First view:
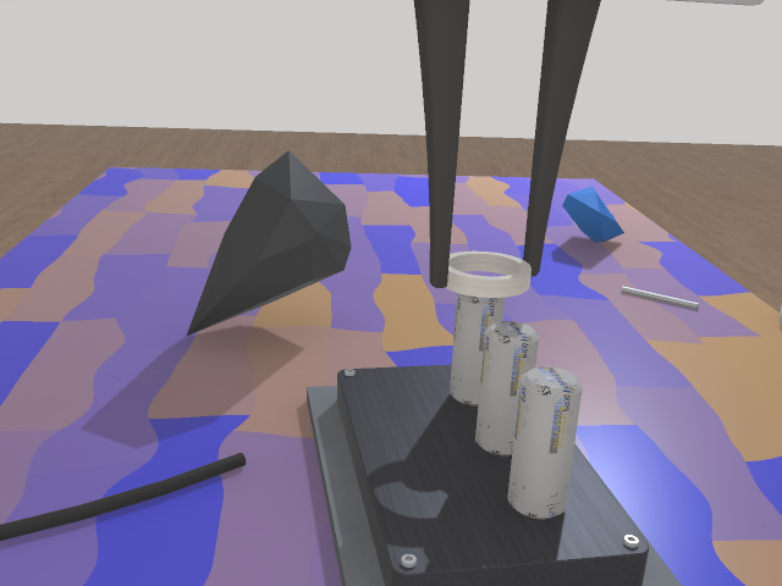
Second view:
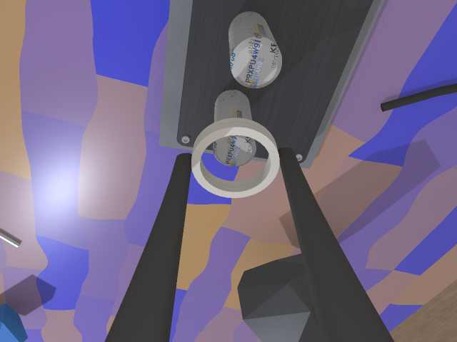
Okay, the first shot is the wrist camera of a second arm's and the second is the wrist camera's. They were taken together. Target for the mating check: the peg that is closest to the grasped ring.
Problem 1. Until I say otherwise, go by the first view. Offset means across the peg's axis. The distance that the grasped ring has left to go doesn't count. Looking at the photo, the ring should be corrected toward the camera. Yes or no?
No

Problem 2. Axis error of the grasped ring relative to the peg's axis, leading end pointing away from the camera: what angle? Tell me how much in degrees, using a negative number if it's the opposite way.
0

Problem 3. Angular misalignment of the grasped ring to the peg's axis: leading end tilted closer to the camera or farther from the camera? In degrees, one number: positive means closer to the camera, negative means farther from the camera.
0

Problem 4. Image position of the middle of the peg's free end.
(481, 291)

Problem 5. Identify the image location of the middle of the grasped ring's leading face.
(483, 282)

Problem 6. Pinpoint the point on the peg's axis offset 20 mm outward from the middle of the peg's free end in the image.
(485, 244)

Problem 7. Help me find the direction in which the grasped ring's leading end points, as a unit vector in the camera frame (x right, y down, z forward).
[-0.04, 0.94, 0.34]

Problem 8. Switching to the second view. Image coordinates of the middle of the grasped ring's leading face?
(234, 155)

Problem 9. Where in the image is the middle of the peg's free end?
(234, 151)

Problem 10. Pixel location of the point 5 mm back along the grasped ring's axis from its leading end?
(235, 161)

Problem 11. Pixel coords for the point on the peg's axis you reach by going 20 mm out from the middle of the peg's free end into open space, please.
(236, 179)

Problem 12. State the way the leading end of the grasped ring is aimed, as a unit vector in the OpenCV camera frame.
[-0.01, -0.61, 0.79]

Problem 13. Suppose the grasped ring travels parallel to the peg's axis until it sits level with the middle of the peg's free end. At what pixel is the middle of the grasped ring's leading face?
(234, 149)

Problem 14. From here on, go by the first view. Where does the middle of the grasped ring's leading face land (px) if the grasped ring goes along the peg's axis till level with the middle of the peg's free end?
(482, 292)
